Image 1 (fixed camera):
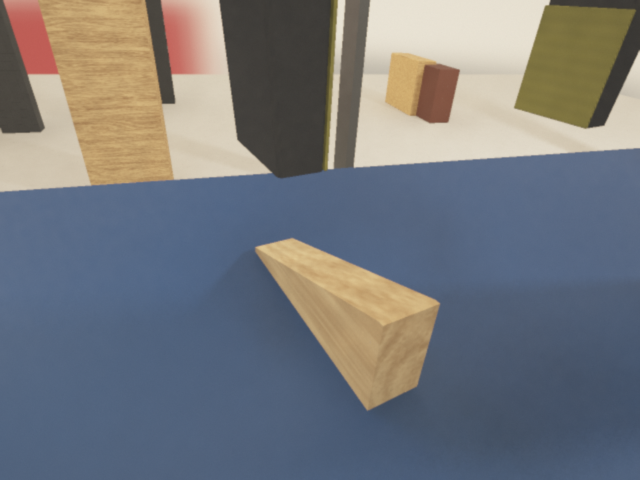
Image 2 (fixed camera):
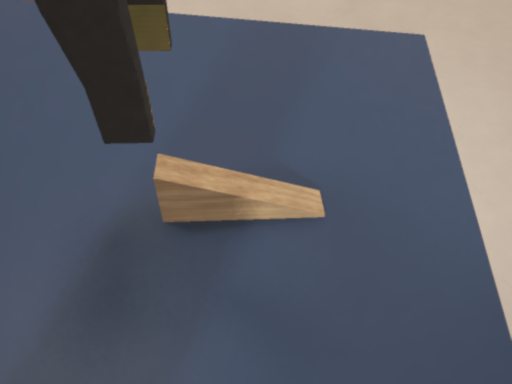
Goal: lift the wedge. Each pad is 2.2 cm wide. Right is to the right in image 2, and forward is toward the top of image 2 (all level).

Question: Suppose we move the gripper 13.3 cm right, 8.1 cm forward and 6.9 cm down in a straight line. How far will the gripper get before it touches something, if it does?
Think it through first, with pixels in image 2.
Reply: Path of the gripper's tip: (143, 86) to (344, 109)
Height above the table: 9.9 cm to 3.0 cm
Nothing is in the way.
Answer: All the way
